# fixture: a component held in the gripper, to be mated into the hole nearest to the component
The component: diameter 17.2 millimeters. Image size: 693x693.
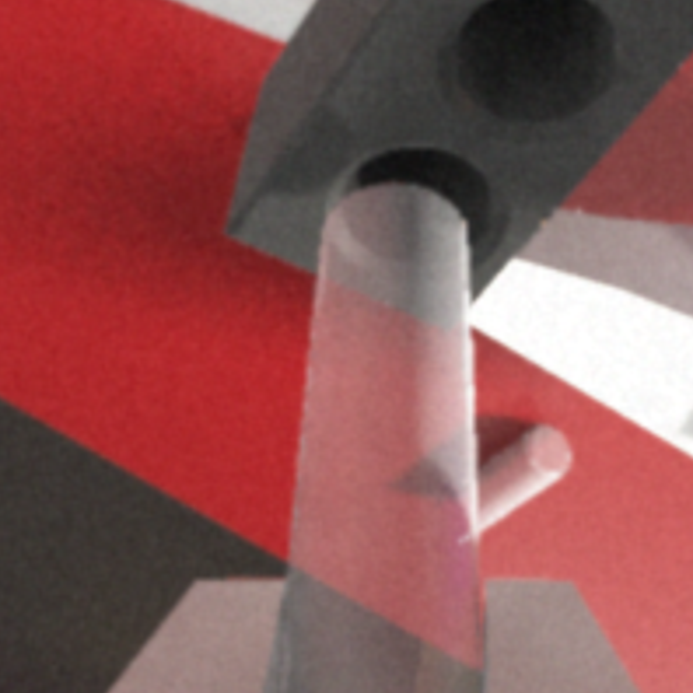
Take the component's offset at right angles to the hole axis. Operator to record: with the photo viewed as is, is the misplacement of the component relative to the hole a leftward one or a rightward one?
Leftward
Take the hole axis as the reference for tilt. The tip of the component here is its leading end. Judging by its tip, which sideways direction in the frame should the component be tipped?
Right
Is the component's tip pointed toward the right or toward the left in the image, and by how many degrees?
Toward the left, 2°
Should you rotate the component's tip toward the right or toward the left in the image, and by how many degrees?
Toward the right, 2°
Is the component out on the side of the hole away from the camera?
No
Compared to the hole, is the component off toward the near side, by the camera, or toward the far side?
Toward the near side, 7 mm.
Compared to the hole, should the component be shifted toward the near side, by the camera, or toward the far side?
Toward the far side, 7 mm.
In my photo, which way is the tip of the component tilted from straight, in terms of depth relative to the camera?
Toward the camera
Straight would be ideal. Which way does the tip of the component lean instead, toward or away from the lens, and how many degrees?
Toward the lens, 2°
